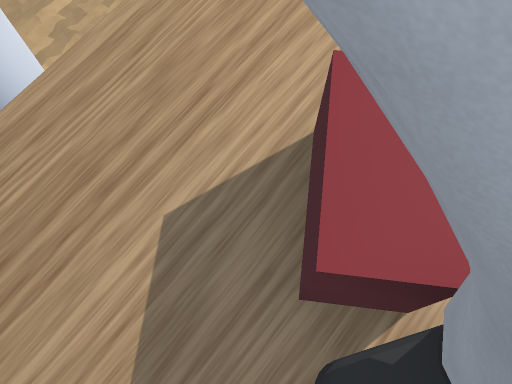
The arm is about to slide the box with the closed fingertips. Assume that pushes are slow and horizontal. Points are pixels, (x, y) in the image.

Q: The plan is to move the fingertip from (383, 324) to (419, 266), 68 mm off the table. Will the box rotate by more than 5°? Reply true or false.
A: true
